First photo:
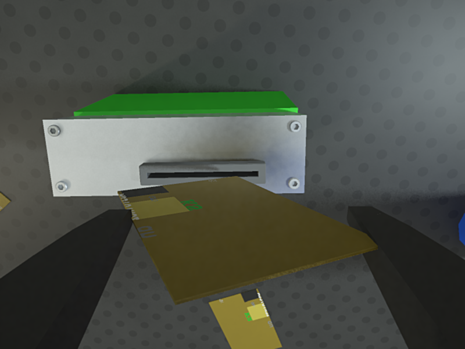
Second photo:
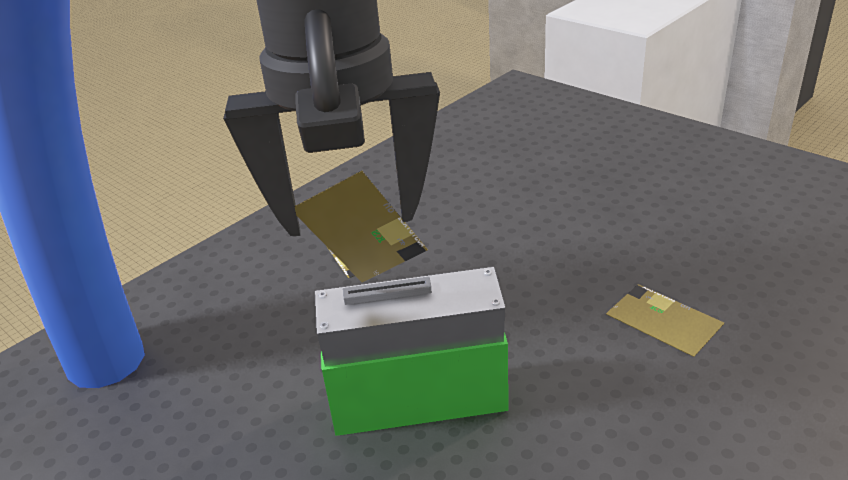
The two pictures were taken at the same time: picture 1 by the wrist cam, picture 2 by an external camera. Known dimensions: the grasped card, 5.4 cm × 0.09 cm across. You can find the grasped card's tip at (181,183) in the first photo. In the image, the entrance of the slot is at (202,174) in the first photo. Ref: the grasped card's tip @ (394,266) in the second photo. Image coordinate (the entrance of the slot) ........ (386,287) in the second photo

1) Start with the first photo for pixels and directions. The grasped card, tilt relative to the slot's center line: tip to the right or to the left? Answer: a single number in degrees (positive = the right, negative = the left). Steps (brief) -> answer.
Tip at (181,183)
50 mm back along its center line: (228,218)
If it were straight, that would be at (154,226)
The difference has a component of 72.3 px to the right
At about 3.3 px/mm, that's 72.3 / 3.3 = 21.9 mm
Its tail end leans asin(21.9 / 50) = 26° that way, so its tip points to the left
Answer: -26

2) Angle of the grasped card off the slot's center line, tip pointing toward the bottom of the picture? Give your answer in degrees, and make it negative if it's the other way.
1
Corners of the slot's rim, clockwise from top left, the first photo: (146,172), (258,171), (258,176), (147,178)
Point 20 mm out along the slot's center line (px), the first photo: (197,184)
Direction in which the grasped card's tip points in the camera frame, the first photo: [-0.43, -0.19, 0.88]
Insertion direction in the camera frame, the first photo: [0.01, -0.22, 0.97]
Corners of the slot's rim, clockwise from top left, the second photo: (348,290), (424,280), (425,283), (348,293)
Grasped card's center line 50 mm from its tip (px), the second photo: (356,223)
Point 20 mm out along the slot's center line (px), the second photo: (384,267)
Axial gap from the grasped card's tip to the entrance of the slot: 21.0 mm
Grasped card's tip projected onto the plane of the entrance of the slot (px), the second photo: (396,286)
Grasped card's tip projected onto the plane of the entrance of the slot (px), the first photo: (188,173)
